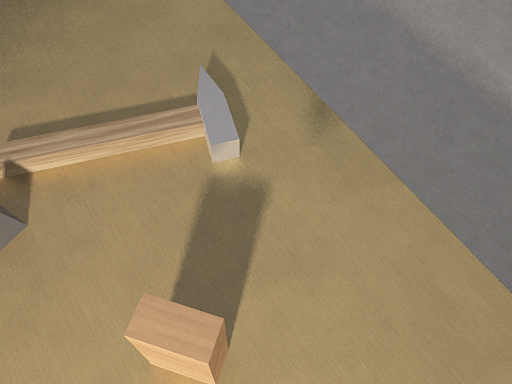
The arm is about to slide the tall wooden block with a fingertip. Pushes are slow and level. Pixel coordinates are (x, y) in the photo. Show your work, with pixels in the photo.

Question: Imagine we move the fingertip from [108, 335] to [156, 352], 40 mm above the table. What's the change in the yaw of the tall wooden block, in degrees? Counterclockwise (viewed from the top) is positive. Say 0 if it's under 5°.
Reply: Center of mass: [183, 344]
Looking along the push, its line passes 9 mm right of the center of mass.
Pushing on the right turns it counterclockwise.
Answer: 19
